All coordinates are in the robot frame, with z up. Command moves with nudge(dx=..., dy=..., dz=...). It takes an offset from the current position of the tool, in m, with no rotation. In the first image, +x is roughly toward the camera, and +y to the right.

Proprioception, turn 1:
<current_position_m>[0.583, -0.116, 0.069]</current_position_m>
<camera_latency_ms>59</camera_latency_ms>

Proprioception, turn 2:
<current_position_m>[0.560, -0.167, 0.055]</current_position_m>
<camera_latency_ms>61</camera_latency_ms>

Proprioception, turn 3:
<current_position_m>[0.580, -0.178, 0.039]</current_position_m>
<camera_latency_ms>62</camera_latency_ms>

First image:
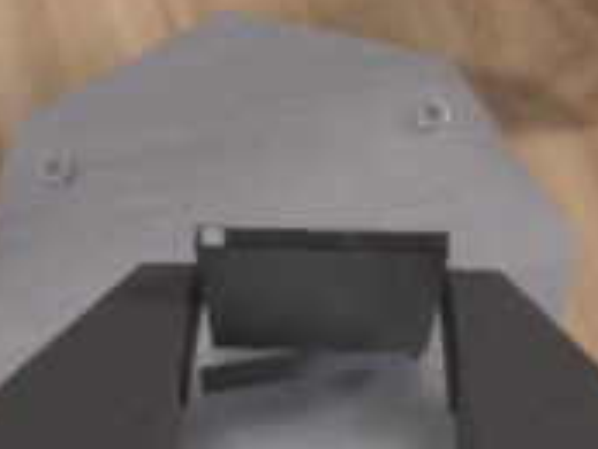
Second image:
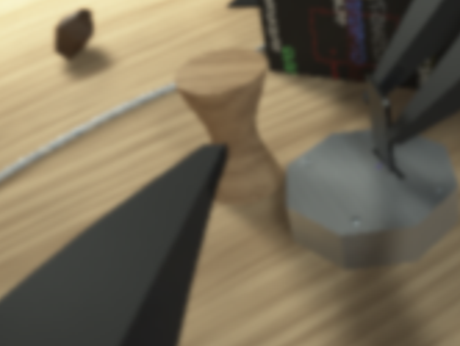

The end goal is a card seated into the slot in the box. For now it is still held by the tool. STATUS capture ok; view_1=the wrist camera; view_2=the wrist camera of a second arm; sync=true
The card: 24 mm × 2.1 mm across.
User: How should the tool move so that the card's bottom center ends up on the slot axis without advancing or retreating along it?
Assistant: nudge(dx=0.002, dy=-0.001, dz=0.000)
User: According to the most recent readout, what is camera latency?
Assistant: 62 ms
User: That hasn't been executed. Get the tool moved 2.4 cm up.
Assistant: nudge(dx=0.000, dy=0.000, dz=0.024)
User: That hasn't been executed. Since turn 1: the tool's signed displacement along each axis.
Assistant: [-0.003, -0.062, -0.030]
